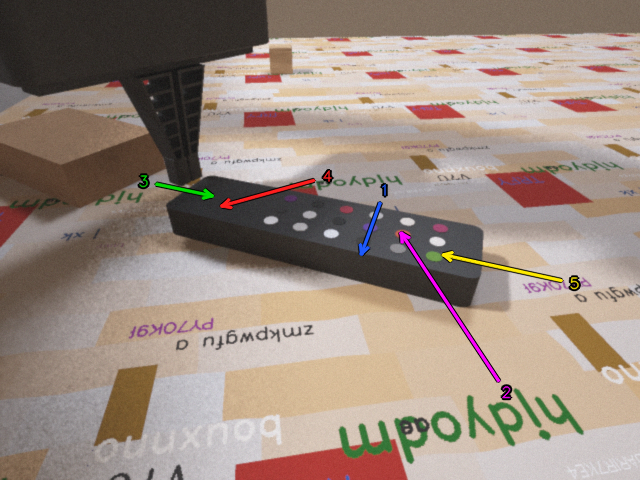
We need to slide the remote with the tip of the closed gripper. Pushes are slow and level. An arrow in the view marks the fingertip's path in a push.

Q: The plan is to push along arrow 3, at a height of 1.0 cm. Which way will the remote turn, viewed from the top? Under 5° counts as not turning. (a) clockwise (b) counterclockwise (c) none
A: c
